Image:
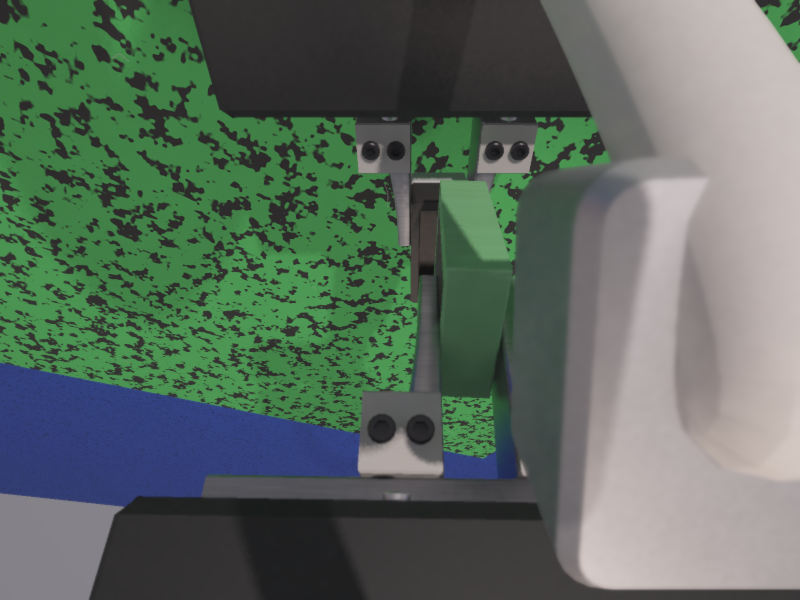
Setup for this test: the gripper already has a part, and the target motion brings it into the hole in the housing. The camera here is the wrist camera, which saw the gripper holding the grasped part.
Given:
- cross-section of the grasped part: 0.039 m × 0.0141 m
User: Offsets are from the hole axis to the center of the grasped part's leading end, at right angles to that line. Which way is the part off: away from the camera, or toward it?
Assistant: toward
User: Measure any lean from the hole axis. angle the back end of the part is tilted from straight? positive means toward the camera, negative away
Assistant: +6.5°
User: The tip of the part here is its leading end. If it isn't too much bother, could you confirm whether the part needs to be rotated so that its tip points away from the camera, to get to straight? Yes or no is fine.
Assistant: No
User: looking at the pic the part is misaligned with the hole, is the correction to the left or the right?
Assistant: to the left
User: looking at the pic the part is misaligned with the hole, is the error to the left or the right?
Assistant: to the right
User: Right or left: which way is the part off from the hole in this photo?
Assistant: It's off to the right.
